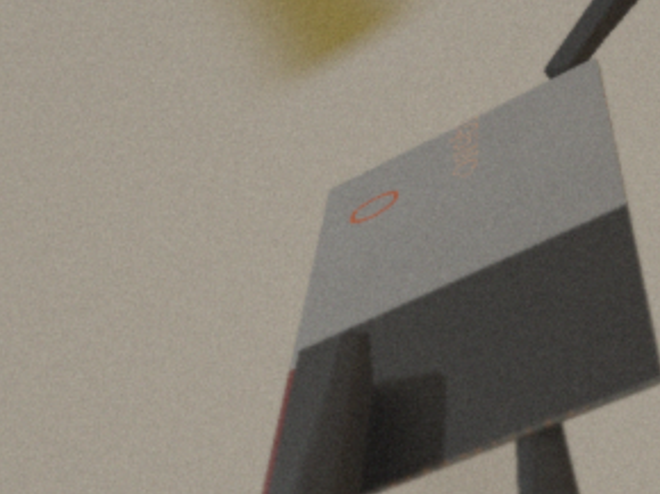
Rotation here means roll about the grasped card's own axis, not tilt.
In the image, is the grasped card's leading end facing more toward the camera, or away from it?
away
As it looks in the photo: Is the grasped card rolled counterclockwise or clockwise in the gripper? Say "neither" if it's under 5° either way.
counterclockwise
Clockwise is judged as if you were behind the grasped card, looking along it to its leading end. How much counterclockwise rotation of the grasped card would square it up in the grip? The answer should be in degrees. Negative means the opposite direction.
-28
